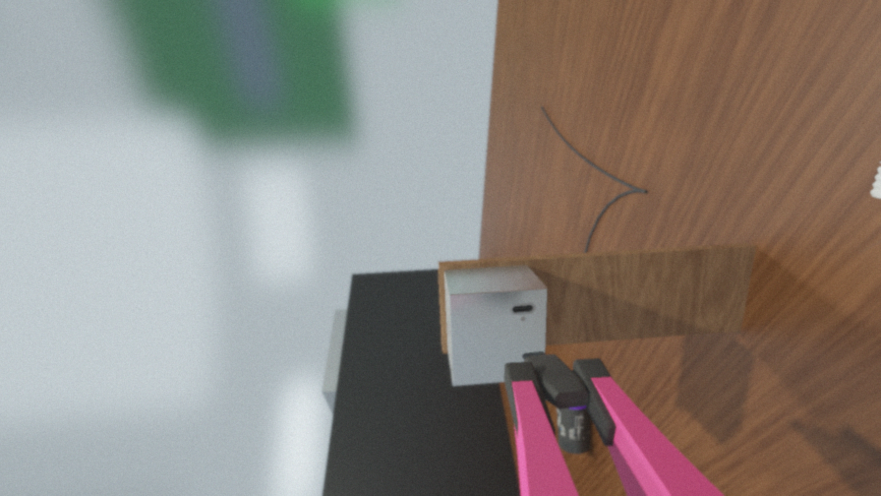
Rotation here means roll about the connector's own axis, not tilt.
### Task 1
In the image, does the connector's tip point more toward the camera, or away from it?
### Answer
Away
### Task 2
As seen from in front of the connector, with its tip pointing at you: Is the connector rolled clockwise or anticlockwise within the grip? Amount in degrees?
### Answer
Clockwise, 1 deg
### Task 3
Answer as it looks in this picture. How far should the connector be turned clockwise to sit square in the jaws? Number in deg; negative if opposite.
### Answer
1
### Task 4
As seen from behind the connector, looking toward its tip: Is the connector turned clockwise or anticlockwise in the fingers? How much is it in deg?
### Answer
Anticlockwise, 1 deg
